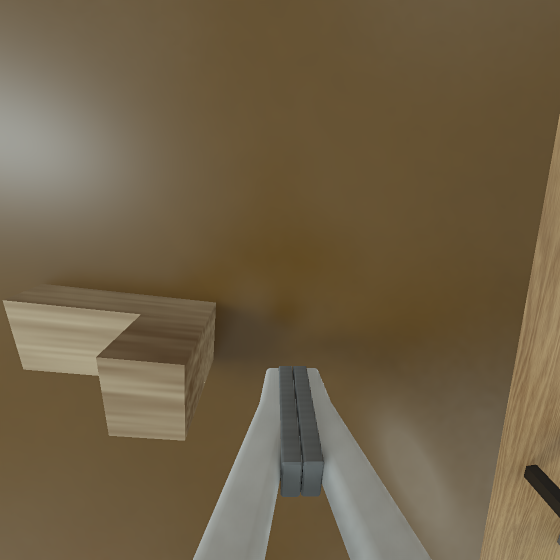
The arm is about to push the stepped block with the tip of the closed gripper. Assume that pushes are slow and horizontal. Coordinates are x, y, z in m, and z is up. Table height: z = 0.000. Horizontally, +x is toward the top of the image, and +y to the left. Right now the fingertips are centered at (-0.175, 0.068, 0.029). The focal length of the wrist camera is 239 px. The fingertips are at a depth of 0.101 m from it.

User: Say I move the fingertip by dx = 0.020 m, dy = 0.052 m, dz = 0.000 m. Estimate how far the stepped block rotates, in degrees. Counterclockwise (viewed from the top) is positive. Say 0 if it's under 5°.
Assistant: 18

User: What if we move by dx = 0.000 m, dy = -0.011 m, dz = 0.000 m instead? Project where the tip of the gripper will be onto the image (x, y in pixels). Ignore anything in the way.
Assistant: (316, 378)

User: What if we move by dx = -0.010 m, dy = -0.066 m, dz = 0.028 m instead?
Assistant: (495, 461)
